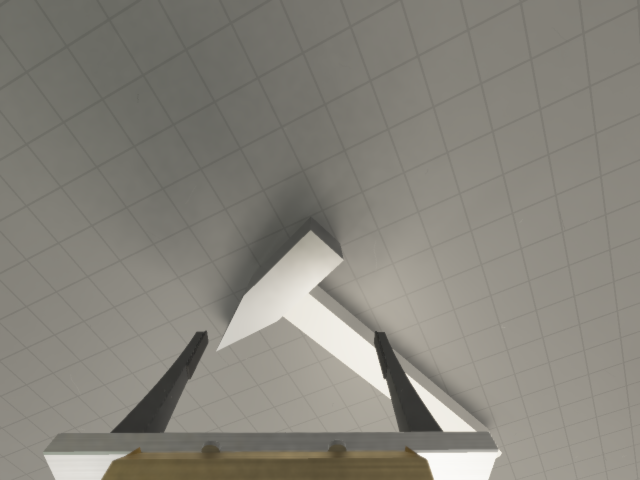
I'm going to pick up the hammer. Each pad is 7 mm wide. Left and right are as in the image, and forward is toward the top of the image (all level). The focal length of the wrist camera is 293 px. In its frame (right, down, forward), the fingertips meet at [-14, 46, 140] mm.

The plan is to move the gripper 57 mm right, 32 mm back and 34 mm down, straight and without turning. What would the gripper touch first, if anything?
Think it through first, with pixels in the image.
Path of the gripper's tip: [291, 336] to [388, 340]
Height above the table: 29 mm to -5 mm
After 18 mm, a finger hits the hammer at [241, 332].
Answer: The hammer
